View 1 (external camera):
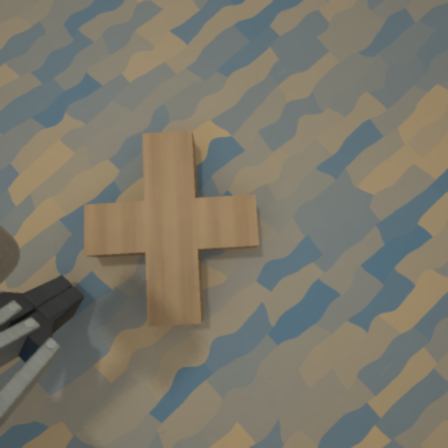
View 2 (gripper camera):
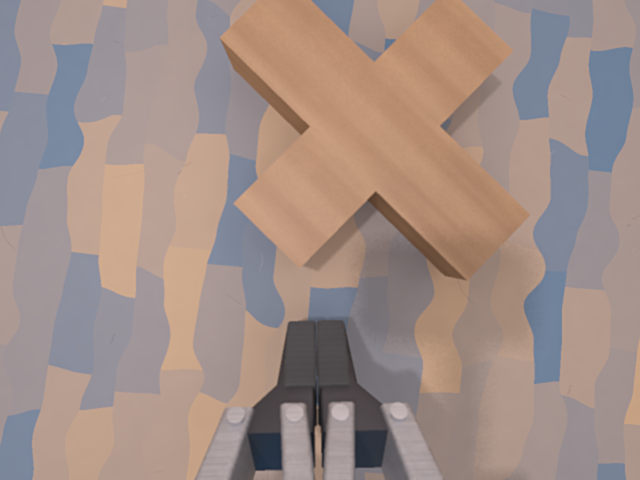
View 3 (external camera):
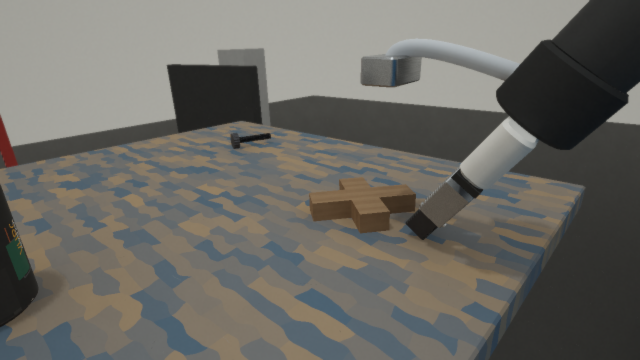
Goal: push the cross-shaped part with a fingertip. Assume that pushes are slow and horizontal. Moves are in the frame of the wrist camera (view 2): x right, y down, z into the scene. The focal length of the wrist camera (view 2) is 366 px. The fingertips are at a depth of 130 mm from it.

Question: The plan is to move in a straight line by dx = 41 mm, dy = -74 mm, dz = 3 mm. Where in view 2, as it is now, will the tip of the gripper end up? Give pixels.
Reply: (431, 136)

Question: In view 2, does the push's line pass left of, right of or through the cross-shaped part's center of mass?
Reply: Right of it

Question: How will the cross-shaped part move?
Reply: It slides, and turns counterclockwise by about 30° (seen from above).
